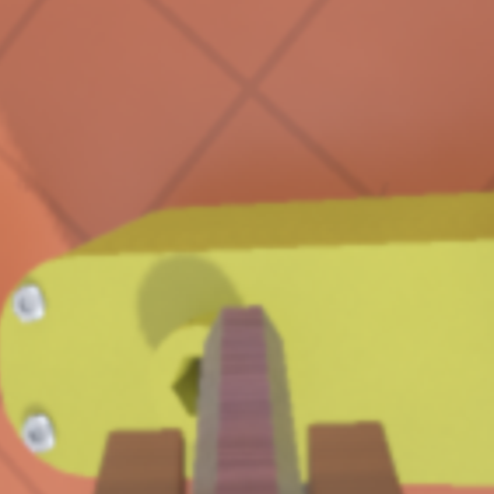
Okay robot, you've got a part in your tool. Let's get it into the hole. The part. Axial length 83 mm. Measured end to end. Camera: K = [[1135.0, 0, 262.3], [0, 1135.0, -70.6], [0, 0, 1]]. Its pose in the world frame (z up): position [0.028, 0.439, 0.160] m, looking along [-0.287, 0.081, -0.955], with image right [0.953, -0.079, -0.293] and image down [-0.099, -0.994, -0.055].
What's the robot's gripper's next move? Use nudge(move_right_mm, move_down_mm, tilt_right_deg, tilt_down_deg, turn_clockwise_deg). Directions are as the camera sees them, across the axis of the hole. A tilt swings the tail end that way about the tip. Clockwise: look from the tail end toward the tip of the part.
nudge(-11.8, 12.4, -18, -1, -4)
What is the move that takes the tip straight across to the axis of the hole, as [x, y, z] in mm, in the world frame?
[-12.8, -11.3, 0.0]
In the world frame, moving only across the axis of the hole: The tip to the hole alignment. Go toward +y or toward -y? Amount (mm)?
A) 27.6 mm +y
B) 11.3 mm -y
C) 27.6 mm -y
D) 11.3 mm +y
B
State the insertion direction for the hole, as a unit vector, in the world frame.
[0.00, 0.00, -1.00]
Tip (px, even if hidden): (243, 339)
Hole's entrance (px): (202, 386)
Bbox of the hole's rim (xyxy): [172, 355, 233, 417]
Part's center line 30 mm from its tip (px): (246, 474)
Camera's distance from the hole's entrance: 14.3 cm
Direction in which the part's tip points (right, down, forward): [-0.02, 0.04, 1.00]
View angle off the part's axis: 17°
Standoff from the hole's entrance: 20.9 mm
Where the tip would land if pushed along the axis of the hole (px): (299, 286)
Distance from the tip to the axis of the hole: 17.1 mm
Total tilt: 18°
